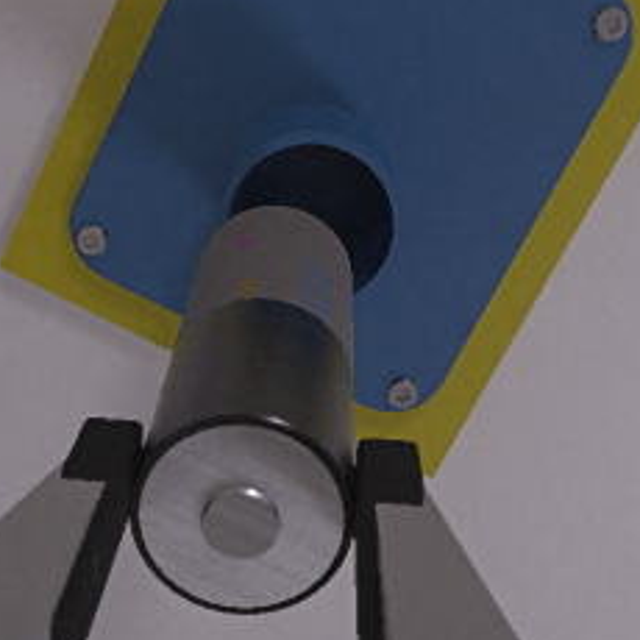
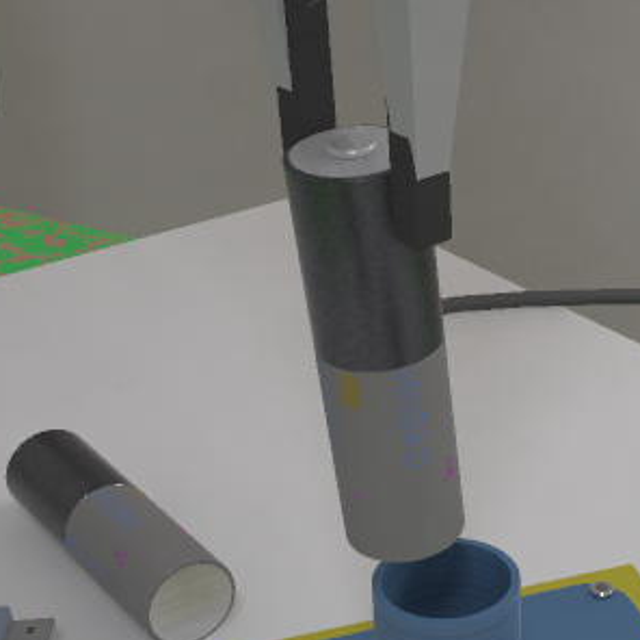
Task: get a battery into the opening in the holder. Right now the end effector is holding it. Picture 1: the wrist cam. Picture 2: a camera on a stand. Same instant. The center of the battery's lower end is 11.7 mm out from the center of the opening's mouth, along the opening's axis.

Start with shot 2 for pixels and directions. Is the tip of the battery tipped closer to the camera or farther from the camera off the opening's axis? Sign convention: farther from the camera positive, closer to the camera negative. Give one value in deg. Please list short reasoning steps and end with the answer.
If it were straight, the battery would be seen about 57° from end-on
It's seen about 54° from end-on
Its tail end leans 57 - 54 = 3° closer to the camera, so its tip points farther from the camera
Answer: 3

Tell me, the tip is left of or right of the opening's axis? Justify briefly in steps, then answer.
Tip at x=405, y=527, opening at x=446, y=579
Gap along the axis ≈ 11.7 mm
Pushed straight in, it lands at x=408, y=580
Its miss has a component of 37.9 px left
Scale that way ≈ 5.56 px/mm
Offset = 37.9 / 5.56 = 6.8 mm
Answer: Left

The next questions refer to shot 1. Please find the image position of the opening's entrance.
x=310, y=226

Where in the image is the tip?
x=274, y=279

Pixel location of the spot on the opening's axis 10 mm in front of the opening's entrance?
x=309, y=241

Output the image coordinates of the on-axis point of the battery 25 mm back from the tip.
x=265, y=344

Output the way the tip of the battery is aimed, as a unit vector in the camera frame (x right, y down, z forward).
[0.08, -0.39, 0.92]

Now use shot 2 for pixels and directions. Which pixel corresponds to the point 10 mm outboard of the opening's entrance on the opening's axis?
x=444, y=533

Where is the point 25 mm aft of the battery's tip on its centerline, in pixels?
x=388, y=407

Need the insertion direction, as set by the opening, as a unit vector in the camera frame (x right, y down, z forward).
[-0.04, 0.84, 0.54]

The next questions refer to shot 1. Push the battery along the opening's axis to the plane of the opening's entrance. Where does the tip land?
x=278, y=260
